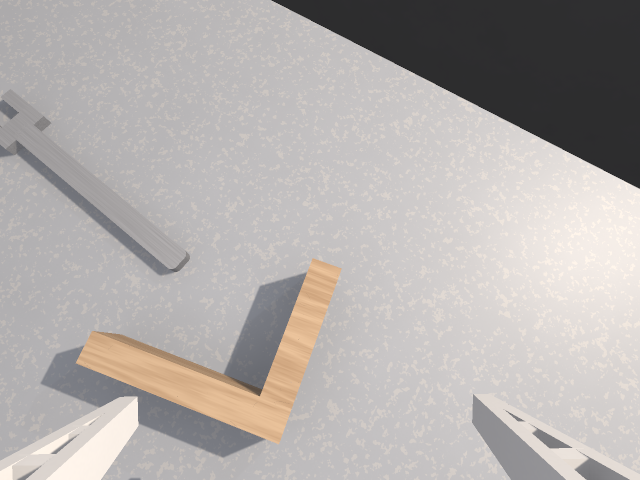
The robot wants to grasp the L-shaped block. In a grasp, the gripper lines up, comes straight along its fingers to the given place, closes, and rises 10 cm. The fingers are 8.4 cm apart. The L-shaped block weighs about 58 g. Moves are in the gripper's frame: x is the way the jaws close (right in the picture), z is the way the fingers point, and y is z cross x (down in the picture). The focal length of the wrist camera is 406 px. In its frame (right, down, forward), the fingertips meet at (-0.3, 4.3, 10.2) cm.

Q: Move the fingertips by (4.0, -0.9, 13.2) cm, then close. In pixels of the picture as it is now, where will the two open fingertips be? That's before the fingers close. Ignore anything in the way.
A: (304, 283) and (448, 283)

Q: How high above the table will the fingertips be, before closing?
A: 1.0 cm

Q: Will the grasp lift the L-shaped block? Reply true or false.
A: false
